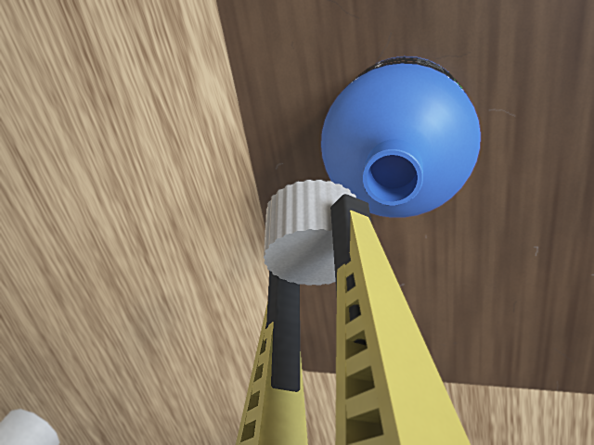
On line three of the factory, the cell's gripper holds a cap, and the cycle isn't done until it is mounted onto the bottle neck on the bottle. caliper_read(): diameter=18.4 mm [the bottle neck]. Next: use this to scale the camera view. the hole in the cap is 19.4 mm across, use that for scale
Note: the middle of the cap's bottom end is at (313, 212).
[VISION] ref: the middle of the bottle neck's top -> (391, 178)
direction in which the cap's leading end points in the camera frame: [0.00, -0.78, 0.62]
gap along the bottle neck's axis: 24.8 mm
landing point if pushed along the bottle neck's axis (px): (330, 180)
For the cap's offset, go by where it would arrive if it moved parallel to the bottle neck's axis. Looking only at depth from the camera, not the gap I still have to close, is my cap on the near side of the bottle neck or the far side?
It's on the far side.
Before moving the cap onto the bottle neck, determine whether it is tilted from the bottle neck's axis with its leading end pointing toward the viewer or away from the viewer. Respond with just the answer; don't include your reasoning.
toward
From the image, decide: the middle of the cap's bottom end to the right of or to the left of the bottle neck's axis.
left
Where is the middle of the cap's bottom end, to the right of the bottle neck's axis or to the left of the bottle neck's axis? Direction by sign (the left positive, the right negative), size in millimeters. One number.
18.0
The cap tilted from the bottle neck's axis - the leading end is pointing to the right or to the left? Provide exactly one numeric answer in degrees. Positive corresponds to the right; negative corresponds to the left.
-19
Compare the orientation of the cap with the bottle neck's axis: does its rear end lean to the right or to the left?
right
